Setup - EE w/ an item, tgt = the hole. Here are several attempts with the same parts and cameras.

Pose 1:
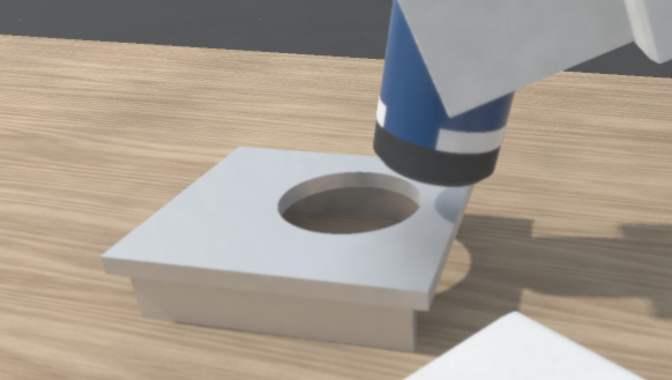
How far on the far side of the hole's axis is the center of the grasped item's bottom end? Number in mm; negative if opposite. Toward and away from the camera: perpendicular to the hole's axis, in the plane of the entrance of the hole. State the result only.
-3.0
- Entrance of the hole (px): (350, 200)

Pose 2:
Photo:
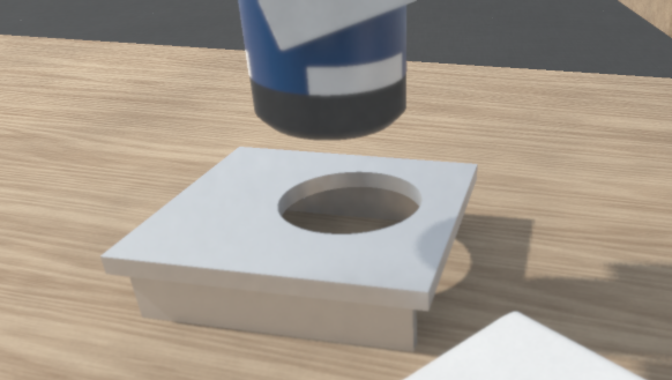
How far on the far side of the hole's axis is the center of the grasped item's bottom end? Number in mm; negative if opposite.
-19.4
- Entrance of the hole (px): (350, 200)

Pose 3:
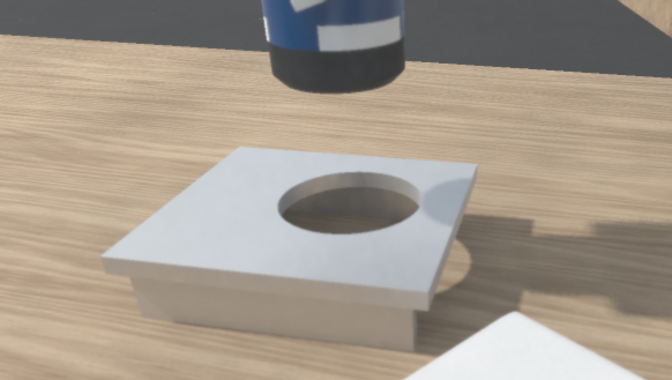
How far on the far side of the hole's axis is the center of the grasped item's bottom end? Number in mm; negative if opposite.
0.0
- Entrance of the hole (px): (350, 200)

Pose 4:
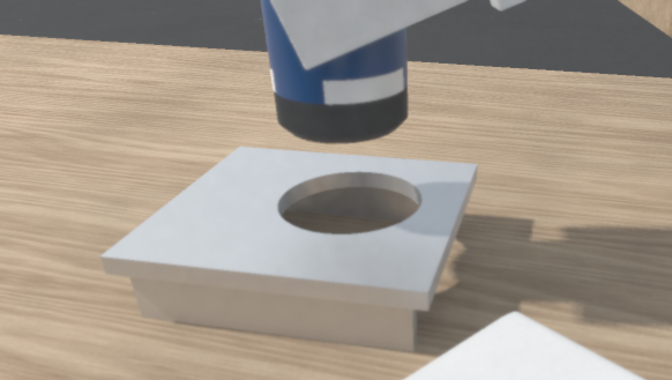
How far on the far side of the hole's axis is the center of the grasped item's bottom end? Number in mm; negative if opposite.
-2.8
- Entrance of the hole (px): (350, 200)

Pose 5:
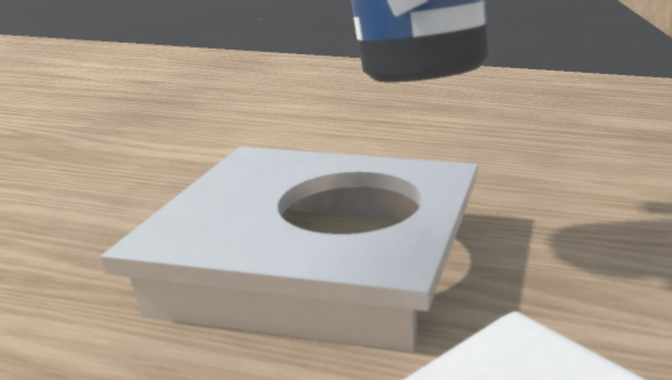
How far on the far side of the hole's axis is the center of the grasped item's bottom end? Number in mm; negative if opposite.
4.5
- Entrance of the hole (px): (350, 200)

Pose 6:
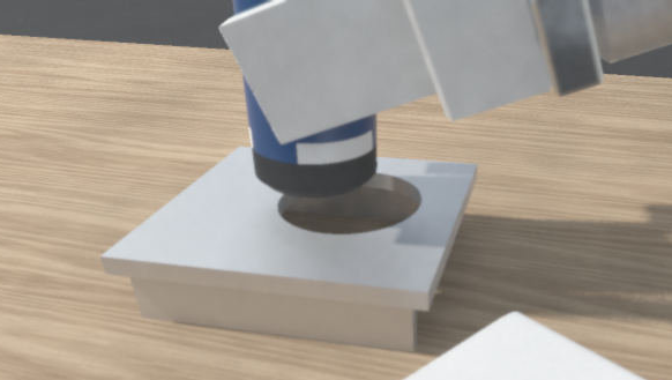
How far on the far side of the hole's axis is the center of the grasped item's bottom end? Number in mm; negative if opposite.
2.1
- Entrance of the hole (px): (350, 200)

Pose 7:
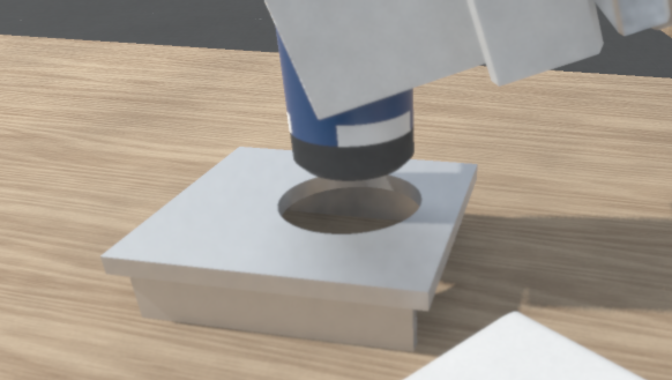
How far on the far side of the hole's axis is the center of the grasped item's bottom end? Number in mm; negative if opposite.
2.5
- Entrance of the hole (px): (350, 200)

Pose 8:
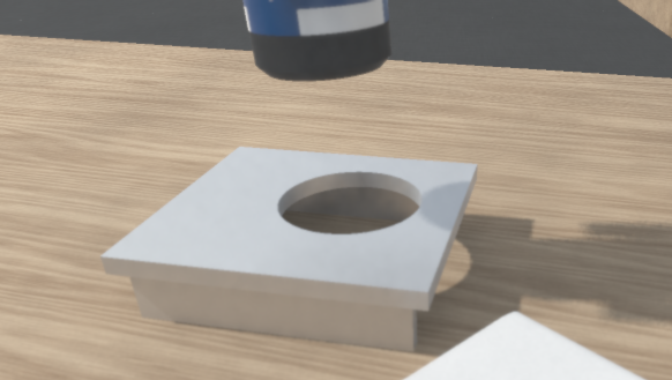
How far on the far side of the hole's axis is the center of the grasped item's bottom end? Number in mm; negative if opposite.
-1.7
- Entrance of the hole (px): (350, 200)
